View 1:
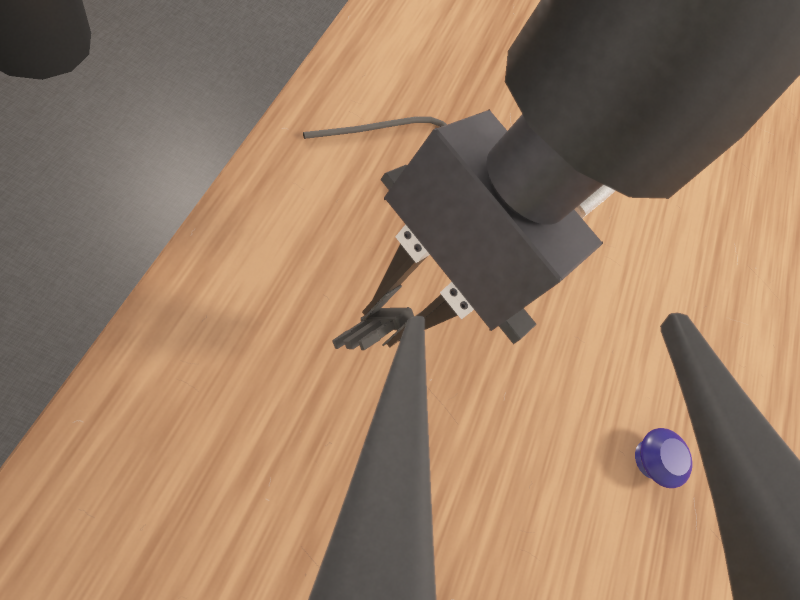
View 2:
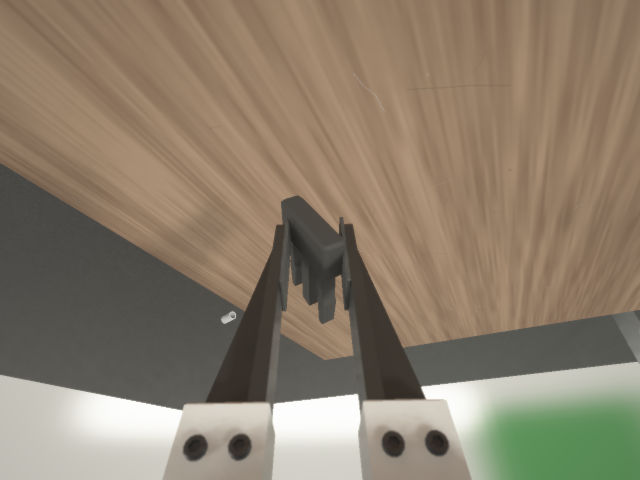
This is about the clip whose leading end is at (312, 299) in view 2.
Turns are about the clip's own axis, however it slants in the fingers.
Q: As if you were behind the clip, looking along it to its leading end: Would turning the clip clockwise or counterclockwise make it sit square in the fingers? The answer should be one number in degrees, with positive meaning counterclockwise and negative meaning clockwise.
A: -28.8
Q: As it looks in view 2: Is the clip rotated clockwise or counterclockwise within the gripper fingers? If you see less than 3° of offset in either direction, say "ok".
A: counterclockwise
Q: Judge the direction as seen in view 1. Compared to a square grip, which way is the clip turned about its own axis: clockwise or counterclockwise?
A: clockwise
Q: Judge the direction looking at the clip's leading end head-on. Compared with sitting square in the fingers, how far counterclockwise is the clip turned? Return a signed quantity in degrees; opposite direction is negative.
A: -28.8
